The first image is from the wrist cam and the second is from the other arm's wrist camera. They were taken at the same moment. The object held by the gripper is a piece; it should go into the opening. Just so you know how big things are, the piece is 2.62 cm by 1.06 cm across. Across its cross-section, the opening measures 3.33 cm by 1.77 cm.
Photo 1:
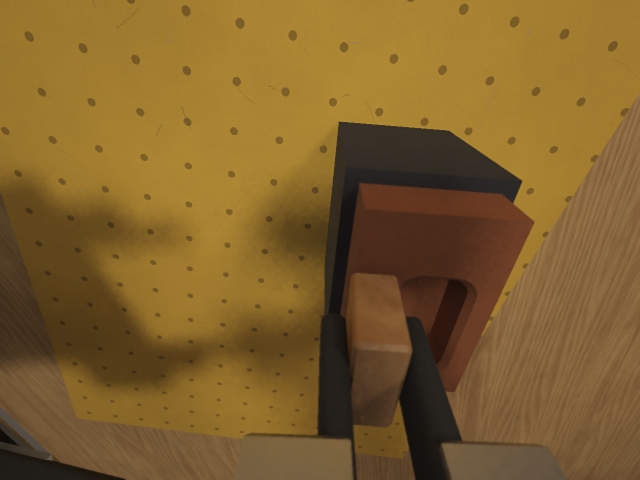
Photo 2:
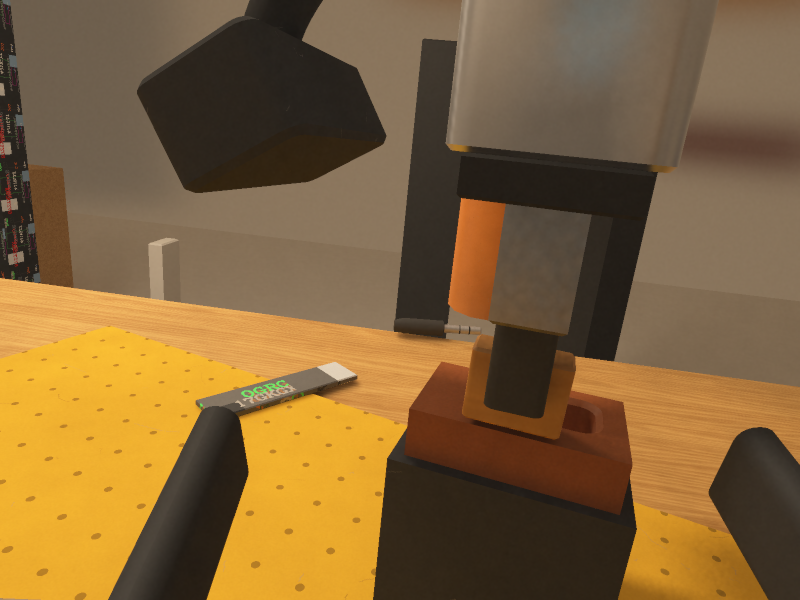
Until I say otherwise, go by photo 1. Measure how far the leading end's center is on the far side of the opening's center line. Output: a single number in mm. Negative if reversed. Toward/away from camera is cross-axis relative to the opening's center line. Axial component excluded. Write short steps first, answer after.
Photo 1: leading end at (368, 313), opening at (423, 331)
Photo 2: leading end at (510, 419), opening at (539, 405)
Let g be the gap along the axis, d the offset away from photo 1's camera, and s the offset to the right in photo 1
s ≈ -12.5 mm
In photo 1 it looks -7.5 mm out along the axis: 0.75 g + 0.66 d + 0.06 s = -7.5
In photo 2 it looks -6.8 mm across the axis (right is positive): 0.93 d - 0.37 s = -6.8
Solving: g = 1.8 mm, d = -12.3 mm
So: -12.3
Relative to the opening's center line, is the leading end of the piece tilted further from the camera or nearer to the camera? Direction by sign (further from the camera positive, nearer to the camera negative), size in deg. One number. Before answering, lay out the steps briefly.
If it were straight, the piece would be seen about 44° from end-on
It's seen about 45° from end-on
Its tail end leans 45 - 44 = 1° further from the camera, so its leading end points nearer to the camera
So: -1
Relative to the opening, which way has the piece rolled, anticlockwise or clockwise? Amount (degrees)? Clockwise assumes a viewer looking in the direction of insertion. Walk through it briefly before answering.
Across its leading end, its midline runs from (350, 311) to (385, 314)
Matched to the opening, that would run from (350, 311) to (385, 315)
So it's rolled about 2° anticlockwise
So: anticlockwise, 2°
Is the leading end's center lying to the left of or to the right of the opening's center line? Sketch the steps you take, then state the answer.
Leading end at (368, 313), opening at (423, 331)
Gap along the axis ≈ 1.7 mm
Pushed straight in, it lands at (367, 308)
Its miss has a component of 48.5 px to the left
Scale that way ≈ 3.87 px/mm
Offset = 48.5 / 3.87 = 12.5 mm
So: left
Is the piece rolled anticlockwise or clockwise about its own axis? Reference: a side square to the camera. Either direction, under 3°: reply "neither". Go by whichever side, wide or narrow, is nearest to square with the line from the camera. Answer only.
clockwise
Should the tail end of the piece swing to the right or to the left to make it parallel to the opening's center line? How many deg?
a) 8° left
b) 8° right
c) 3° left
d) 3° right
d
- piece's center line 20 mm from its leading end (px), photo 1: (373, 385)
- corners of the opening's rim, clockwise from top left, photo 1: (403, 280), (475, 285), (439, 373), (379, 369)
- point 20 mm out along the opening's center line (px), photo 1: (446, 401)
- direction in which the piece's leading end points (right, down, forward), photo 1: [0.07, -0.53, 0.84]
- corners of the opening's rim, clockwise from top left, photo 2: (489, 381), (596, 405), (597, 433), (479, 405)
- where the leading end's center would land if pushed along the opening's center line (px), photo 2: (509, 425)
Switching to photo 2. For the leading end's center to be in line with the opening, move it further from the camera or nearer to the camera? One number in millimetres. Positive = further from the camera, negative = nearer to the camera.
16.0
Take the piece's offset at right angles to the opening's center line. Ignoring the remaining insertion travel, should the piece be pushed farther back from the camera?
Yes.
